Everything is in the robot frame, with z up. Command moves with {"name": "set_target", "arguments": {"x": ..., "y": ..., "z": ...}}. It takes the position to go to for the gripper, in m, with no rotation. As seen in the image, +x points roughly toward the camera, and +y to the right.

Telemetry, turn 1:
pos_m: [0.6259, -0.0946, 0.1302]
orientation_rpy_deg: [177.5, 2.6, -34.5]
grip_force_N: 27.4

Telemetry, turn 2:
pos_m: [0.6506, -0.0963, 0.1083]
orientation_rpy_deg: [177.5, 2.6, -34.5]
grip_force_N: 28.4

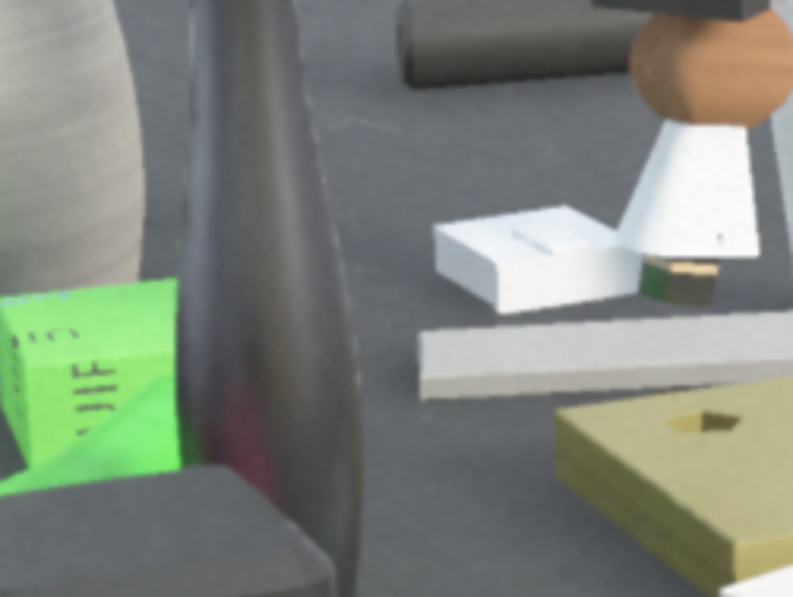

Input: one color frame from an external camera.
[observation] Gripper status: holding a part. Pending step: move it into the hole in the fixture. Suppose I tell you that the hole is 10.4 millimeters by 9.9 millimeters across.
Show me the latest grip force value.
28.4 N
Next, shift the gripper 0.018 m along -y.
{"name": "set_target", "arguments": {"x": 0.6506, "y": -0.1143, "z": 0.1083}}
